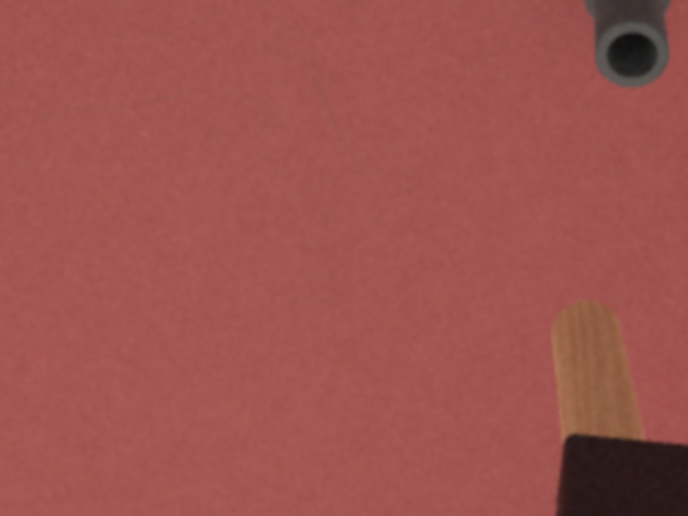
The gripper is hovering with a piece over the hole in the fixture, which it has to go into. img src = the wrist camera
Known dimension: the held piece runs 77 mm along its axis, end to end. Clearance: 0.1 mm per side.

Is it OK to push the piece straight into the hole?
Not yet. Tilt the piece's tail end 4 degrees to the left and 14 degrees away from the viewer, pivoting on its leading end. Shift the piece 0.9 cm to the right and 0.2 cm toward the viewer. Then slide it straight in.
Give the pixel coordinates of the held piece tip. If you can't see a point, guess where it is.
(585, 330)
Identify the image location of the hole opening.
(632, 55)
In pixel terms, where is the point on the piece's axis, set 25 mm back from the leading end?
(599, 410)
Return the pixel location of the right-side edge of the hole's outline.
(657, 54)
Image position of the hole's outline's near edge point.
(631, 32)
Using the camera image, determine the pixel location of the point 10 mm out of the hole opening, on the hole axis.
(634, 79)
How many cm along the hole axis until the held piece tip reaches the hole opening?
8.2 cm
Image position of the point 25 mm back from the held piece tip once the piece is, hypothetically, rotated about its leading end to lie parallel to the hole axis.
(586, 453)
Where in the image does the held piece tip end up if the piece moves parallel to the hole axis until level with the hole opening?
(583, 66)
